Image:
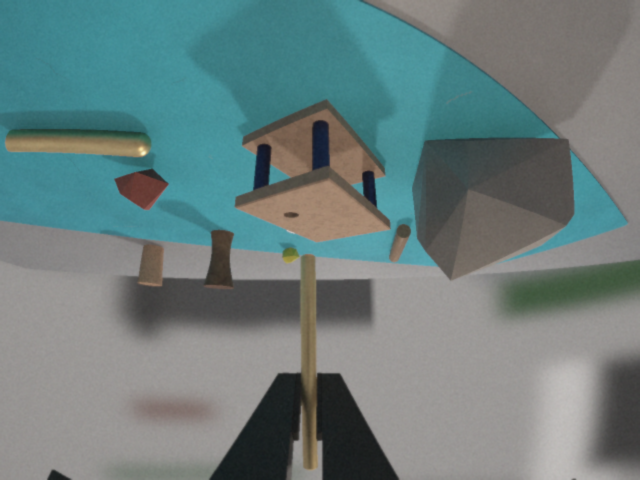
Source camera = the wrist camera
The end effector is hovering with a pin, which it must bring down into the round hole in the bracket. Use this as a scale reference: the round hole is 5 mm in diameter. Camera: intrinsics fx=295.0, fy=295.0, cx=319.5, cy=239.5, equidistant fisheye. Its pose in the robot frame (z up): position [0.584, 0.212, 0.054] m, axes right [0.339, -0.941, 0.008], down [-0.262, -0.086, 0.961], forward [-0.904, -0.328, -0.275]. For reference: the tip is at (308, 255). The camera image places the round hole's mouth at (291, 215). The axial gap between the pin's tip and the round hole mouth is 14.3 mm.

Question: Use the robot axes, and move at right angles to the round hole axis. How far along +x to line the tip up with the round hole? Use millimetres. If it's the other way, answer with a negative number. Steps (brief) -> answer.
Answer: Move right ≈ -5.3 mm, along [0.27, -0.96, 0.00]
Move to the far side ≈ 5.3 mm, along [-0.96, -0.27, 0.00]
x: -5.3 × 0.27 + 5.3 × -0.96 = -6.5 mm
Answer: -6.5
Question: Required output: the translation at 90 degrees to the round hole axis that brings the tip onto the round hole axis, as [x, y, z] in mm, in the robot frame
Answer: [-6.6, 3.7, 0.0]
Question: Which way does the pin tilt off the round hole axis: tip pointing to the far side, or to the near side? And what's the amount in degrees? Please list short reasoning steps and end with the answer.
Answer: Tip at (308, 255)
50 mm back along its center line: (309, 426)
If it were straight, that would be at (309, 427)
The difference has a component of 0.2 px to the far side
At about 1.16 px/mm, that's 0.2 / 1.16 = 0.2 mm
Its back end leans asin(0.2 / 50) = 0° that way
Answer: 0°
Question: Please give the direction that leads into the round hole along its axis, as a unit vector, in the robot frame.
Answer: [0.00, 0.00, -1.00]
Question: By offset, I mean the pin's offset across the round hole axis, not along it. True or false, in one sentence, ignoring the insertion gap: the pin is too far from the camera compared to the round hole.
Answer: False, it is not too far from the camera.
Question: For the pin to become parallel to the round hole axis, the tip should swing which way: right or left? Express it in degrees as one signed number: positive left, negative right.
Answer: 0
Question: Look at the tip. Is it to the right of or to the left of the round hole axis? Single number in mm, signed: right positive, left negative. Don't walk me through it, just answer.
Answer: 5.3
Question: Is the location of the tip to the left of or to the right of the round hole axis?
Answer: right
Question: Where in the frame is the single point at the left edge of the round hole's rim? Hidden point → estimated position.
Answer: (283, 215)
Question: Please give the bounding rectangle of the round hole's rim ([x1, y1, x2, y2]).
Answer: [283, 212, 298, 217]
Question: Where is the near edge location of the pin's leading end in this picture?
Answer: (308, 254)
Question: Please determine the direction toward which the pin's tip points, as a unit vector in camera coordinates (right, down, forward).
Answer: [-0.01, -0.96, 0.27]
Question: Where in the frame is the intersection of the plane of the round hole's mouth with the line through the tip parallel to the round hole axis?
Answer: (308, 209)
